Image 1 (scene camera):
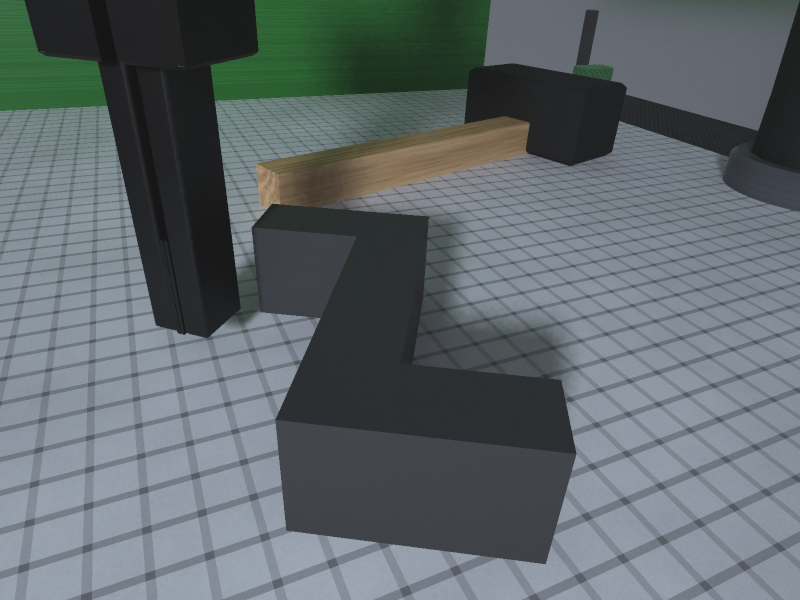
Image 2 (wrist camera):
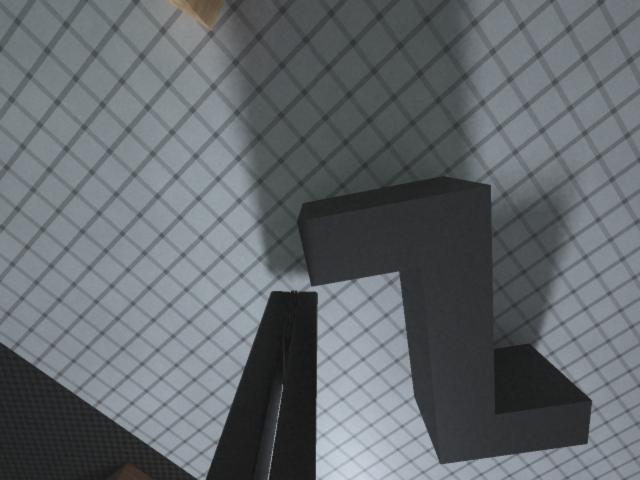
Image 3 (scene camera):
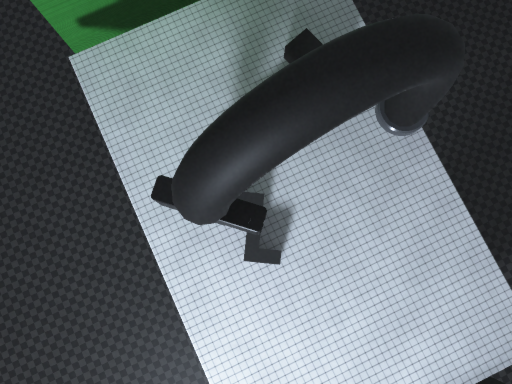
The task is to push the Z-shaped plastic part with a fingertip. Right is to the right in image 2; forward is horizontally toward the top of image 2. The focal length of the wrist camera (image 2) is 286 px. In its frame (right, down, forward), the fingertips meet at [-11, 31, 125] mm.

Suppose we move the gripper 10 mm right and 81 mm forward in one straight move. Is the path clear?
No
